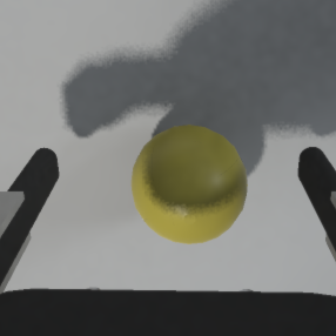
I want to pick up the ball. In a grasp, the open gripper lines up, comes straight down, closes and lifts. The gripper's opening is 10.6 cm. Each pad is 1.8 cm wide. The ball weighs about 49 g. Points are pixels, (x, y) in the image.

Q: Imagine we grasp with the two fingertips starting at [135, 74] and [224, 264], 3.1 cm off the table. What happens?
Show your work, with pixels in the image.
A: Way in: clear.
The fingers overlap it by 2.3 cm from their tips.
Width at the pads: 5.2 cm
Once gripped, the pads press on it about 10° from head-on.
Weight: about 49 g
Center of mass: [188, 182], 0.1 cm horizontally from the middle of where it's gripped
The pads can hold that.
Answer: It's held firmly, and lifts cleanly.
